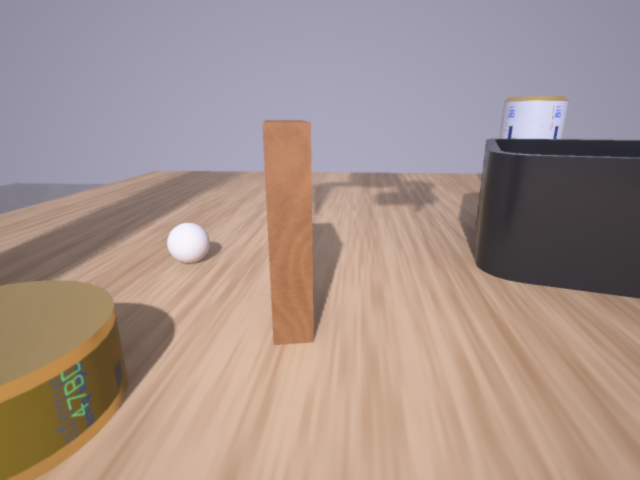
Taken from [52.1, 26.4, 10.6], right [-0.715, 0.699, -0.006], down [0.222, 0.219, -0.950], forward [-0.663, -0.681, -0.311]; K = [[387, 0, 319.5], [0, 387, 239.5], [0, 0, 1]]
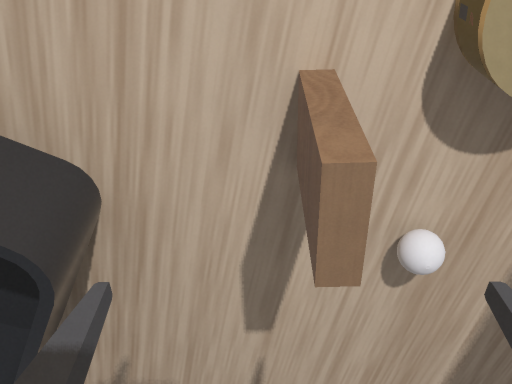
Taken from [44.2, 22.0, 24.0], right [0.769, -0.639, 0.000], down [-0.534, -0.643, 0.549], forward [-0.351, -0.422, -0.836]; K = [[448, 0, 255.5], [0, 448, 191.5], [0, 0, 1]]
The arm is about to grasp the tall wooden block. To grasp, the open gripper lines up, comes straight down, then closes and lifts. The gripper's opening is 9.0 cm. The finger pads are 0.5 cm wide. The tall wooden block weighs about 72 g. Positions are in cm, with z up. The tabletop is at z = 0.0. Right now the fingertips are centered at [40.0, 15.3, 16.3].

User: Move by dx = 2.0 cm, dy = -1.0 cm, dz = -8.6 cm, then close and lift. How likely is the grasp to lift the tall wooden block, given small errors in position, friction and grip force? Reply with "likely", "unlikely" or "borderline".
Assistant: borderline
